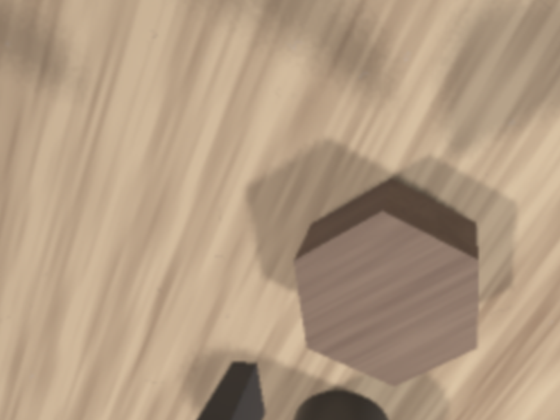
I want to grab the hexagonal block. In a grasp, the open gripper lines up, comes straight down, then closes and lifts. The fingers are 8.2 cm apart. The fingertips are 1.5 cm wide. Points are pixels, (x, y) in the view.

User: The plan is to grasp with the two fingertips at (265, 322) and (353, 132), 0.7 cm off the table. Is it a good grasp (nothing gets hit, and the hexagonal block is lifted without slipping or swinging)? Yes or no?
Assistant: No
